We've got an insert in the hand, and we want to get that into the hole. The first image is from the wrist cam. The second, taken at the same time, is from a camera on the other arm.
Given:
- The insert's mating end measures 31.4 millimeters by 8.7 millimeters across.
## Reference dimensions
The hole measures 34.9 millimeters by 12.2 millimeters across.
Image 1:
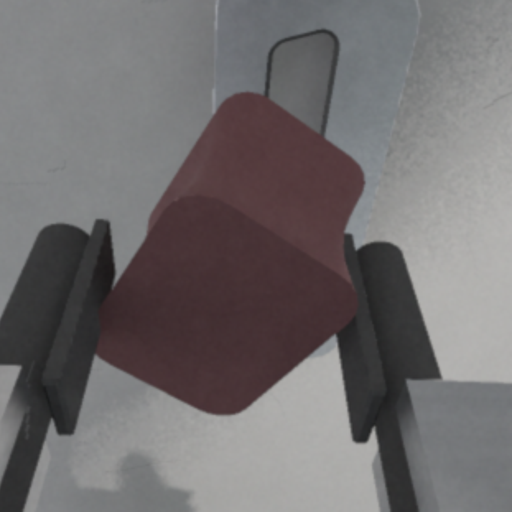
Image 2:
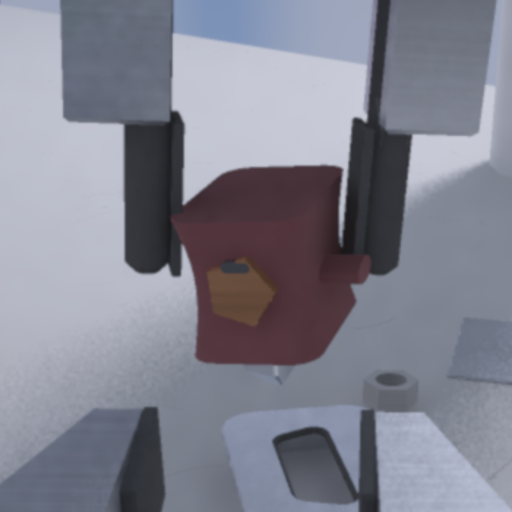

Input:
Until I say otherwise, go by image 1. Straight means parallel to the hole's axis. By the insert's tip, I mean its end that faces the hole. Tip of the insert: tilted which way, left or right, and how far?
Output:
7° to the right
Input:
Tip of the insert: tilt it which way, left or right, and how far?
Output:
7° to the left
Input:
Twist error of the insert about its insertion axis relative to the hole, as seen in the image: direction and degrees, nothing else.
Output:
clockwise 28°
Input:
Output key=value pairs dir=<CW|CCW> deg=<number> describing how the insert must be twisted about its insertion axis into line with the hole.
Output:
dir=CCW deg=28
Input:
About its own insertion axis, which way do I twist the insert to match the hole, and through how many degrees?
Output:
Counterclockwise, through 28 degrees.
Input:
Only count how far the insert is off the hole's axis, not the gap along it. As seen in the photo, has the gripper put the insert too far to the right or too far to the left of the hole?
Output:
It has put it too far to the left.
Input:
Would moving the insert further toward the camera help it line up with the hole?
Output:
Yes
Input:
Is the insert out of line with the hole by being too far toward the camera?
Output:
No
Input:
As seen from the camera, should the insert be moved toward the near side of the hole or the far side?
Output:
near
